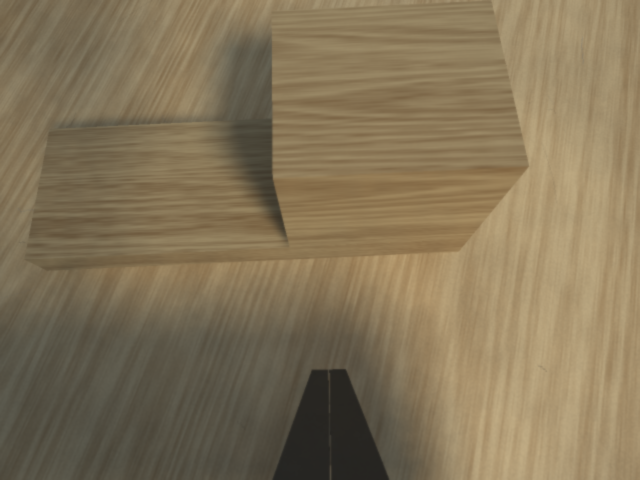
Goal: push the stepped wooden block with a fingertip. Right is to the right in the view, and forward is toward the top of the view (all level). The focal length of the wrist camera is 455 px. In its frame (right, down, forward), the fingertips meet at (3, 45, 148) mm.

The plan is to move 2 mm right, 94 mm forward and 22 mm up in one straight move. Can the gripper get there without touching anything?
No

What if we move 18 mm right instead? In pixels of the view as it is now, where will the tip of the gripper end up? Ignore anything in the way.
(383, 378)
